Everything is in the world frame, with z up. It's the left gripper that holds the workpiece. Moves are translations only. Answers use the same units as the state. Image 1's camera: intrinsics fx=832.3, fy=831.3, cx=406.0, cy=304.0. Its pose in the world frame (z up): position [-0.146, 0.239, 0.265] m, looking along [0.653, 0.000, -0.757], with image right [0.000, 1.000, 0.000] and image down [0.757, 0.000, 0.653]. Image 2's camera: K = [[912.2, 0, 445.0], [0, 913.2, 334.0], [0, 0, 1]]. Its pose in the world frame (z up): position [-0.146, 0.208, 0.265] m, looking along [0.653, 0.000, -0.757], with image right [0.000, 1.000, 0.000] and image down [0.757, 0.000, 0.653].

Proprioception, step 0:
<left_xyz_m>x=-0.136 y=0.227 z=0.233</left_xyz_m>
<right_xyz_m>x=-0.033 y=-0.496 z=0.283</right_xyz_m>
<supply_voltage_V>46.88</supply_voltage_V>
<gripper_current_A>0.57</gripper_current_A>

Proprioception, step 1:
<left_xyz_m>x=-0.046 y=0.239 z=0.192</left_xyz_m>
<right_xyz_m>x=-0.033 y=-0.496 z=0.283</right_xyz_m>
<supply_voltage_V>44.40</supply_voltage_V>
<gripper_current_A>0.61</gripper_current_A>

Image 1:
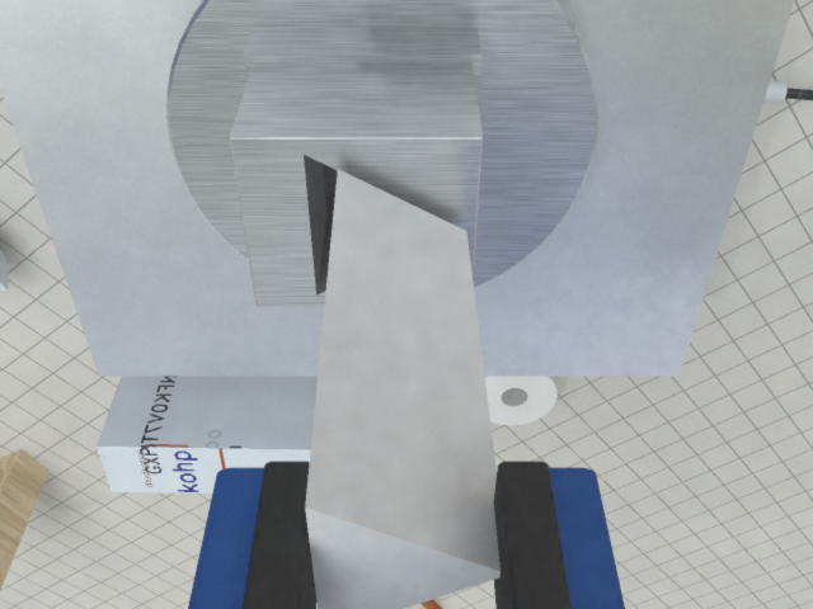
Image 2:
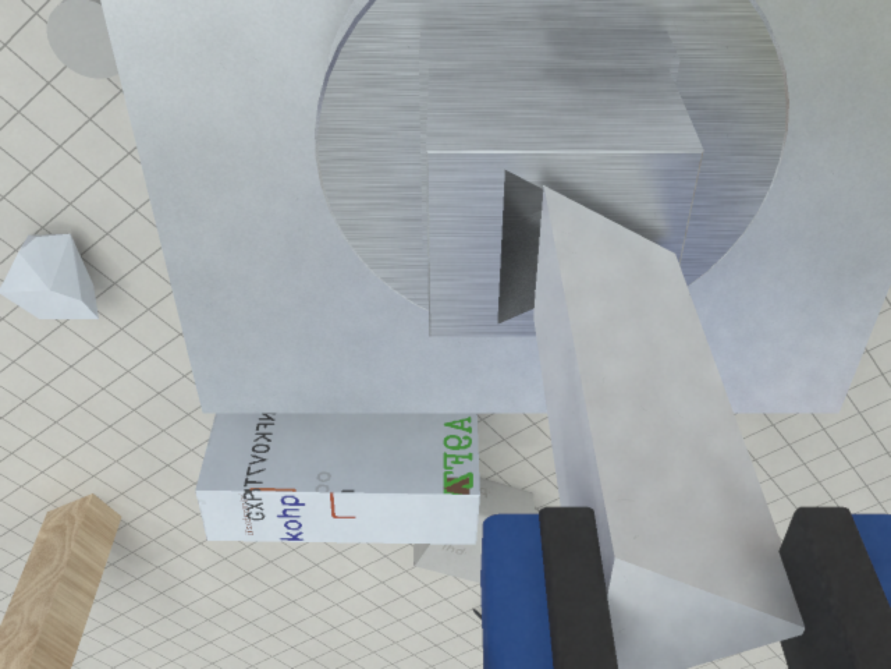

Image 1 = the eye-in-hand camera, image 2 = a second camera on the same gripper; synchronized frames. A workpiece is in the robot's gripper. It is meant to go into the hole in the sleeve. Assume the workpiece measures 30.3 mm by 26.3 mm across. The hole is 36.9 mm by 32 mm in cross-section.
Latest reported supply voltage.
44.40 V

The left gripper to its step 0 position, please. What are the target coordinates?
x=-0.136 y=0.227 z=0.233
